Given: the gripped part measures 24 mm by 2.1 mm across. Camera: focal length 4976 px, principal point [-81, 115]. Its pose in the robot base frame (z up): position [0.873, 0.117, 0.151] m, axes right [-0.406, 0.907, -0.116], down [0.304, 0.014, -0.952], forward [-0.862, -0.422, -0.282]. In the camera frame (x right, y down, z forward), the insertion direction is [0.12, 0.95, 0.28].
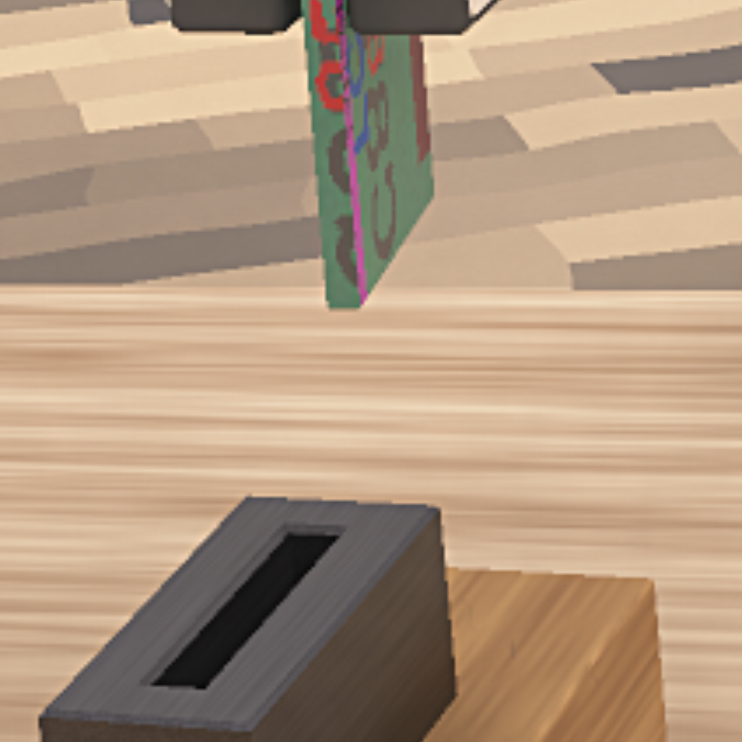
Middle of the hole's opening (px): [246, 602]
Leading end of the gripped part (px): [382, 253]
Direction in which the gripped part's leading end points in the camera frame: [0.10, 0.96, 0.25]
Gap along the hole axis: 20.3 mm
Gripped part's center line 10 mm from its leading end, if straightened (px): [368, 102]

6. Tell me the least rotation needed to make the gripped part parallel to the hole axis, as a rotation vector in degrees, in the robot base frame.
[0, 2, 0]

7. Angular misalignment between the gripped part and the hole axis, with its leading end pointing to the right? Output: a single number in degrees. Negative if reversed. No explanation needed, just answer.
-0.8

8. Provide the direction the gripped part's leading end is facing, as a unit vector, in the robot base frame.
[0.04, 0.00, -1.00]

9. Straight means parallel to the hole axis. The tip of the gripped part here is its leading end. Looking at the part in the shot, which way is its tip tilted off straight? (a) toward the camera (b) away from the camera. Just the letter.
a

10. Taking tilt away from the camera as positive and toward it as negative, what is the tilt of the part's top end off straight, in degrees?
+1.9°

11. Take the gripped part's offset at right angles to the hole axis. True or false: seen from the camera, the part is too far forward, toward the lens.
False

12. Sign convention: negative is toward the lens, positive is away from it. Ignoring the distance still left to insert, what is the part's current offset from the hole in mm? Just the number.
6.1

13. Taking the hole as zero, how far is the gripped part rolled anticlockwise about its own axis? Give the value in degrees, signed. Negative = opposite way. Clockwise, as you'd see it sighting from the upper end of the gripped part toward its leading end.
7.8

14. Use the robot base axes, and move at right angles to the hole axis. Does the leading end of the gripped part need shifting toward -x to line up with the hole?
No
